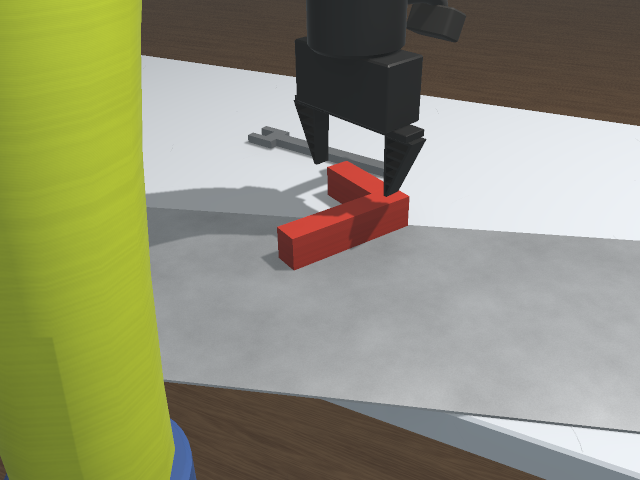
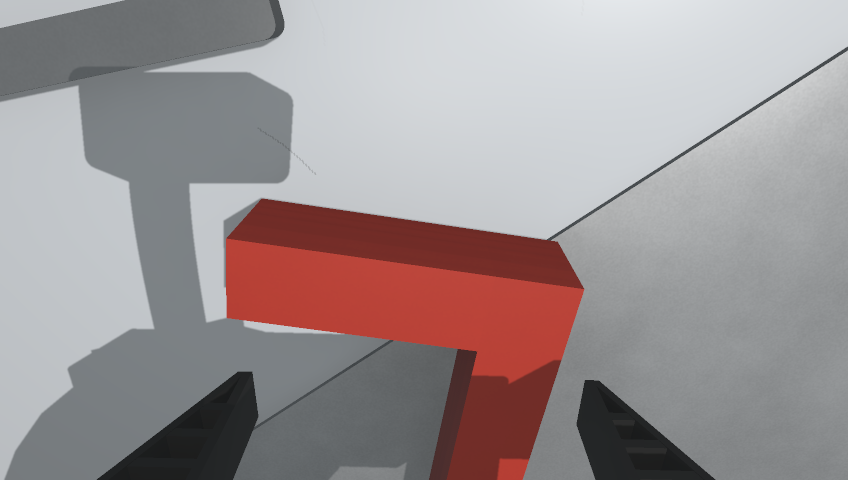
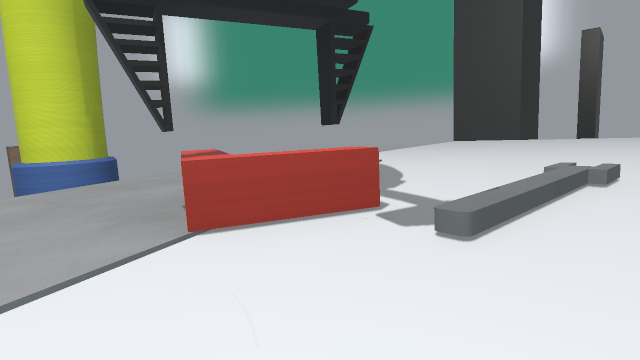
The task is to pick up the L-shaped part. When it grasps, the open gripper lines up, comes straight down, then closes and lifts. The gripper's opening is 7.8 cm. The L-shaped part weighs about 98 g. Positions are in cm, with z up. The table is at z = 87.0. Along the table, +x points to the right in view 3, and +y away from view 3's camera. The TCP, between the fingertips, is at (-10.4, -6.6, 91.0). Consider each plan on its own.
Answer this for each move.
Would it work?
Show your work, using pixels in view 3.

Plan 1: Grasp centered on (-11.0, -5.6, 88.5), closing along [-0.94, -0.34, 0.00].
Open fingertips: (172, 183) and (322, 170)
Their height above the table: 1.5 cm
Way in: clear.
The fingers overlap it by 1.3 cm from their tips.
Width at the pads: 2.1 cm
Once gripped, the pads press on it head-on.
Weight: about 98 g
Center of mass: (238, 179), 1.6 cm horizontally from the middle of where it's gripped
The pads can hold that.
Answer: Yes.

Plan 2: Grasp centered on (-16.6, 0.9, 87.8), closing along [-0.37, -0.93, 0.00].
Open fingertips: (146, 187) and (224, 171)
Their height above the table: 0.8 cm
Way in: clear.
The fingers overlap it by 2.0 cm from their tips.
They only catch its edge, so the first finger pushes it aside.
Answer: No.
